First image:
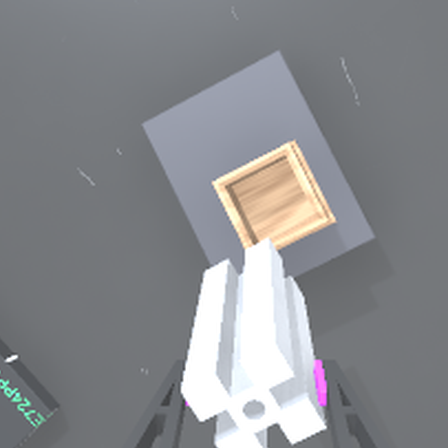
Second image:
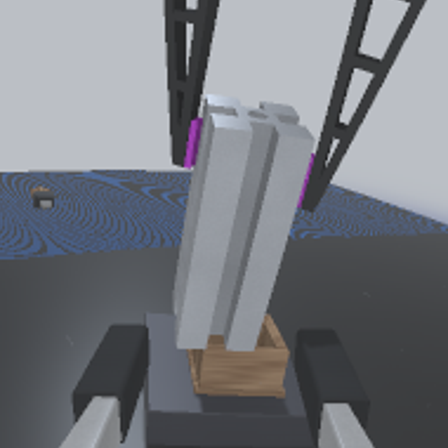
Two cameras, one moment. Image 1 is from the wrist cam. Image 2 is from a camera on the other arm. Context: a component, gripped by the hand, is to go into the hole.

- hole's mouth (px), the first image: [269, 201]
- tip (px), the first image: [254, 284]
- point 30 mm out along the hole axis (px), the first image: [260, 202]
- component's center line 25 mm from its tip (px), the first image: [254, 311]
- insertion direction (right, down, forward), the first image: [0.14, 0.01, 0.99]
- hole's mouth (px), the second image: [240, 329]
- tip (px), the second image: [211, 323]
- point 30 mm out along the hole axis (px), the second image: [250, 269]
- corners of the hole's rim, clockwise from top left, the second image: [204, 313], [264, 317], [279, 346], [212, 342]
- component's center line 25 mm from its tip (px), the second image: [222, 273]
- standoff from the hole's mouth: 15.5 mm
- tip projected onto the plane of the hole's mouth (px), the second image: [206, 356]
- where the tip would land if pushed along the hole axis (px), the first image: [259, 279]

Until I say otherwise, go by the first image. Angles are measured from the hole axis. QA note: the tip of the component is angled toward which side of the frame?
Left

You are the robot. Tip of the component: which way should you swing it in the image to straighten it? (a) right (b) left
a

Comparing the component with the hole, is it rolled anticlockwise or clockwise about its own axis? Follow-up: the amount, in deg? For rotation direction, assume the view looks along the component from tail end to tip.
1 degree anticlockwise

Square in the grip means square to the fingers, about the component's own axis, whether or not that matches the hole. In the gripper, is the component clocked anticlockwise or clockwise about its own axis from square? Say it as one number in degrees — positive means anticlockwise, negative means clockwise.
29

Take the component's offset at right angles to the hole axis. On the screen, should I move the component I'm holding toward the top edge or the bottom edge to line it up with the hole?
top

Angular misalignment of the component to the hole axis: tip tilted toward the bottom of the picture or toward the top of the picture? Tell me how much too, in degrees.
15 degrees up

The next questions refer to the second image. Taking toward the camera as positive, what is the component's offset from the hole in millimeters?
31.7 mm
